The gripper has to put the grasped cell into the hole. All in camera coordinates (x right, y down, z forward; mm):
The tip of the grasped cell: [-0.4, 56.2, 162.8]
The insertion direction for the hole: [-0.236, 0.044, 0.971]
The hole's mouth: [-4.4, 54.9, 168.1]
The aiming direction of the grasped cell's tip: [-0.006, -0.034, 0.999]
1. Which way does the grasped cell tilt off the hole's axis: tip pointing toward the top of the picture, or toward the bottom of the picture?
up

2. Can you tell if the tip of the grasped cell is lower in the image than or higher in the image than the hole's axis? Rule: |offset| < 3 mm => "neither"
neither

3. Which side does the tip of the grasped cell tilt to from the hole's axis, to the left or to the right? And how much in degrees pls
right, 13 degrees

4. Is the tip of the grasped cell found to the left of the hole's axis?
no
